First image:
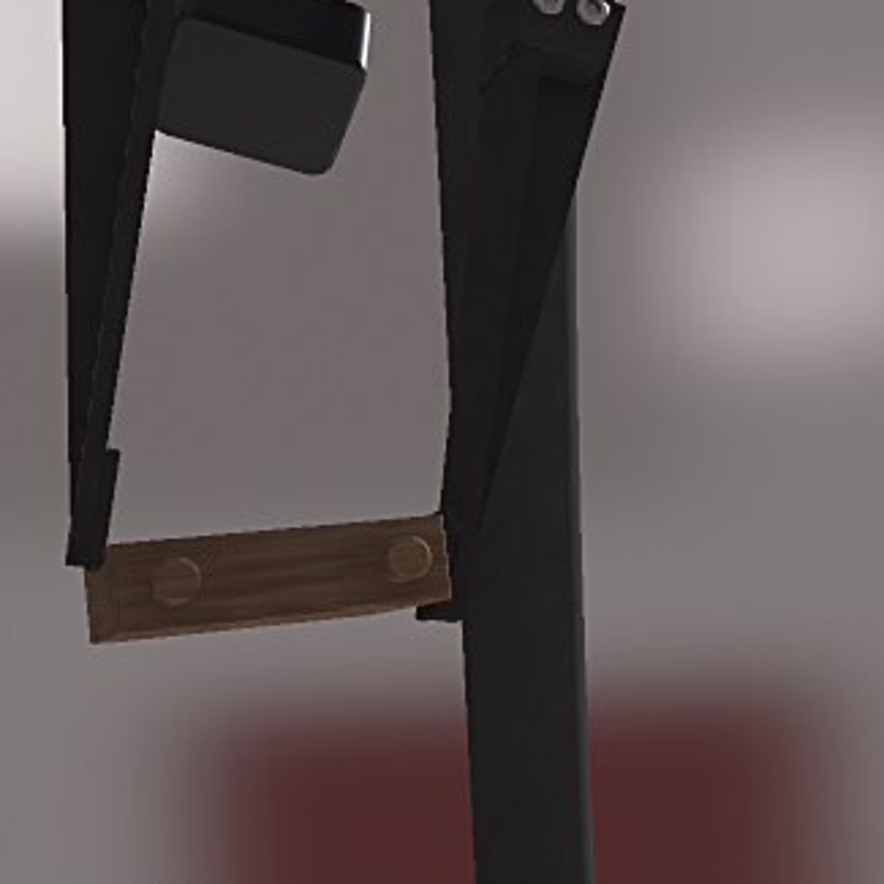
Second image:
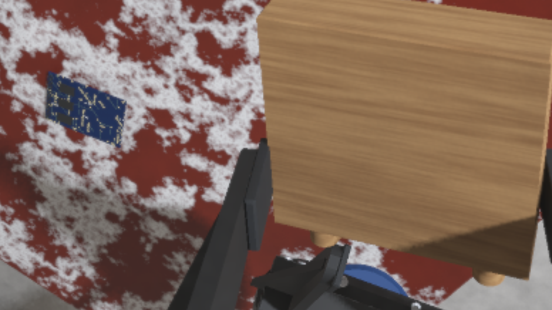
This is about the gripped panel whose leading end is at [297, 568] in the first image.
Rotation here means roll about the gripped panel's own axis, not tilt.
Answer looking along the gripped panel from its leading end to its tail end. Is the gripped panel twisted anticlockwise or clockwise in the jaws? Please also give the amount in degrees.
14.1° anticlockwise
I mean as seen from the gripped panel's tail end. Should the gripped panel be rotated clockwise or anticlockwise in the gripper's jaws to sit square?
anticlockwise
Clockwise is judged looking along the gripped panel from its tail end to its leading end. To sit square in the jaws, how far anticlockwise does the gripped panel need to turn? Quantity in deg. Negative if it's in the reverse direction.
14.1
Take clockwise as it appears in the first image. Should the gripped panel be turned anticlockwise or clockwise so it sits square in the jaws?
clockwise
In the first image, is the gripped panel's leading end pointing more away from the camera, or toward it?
toward
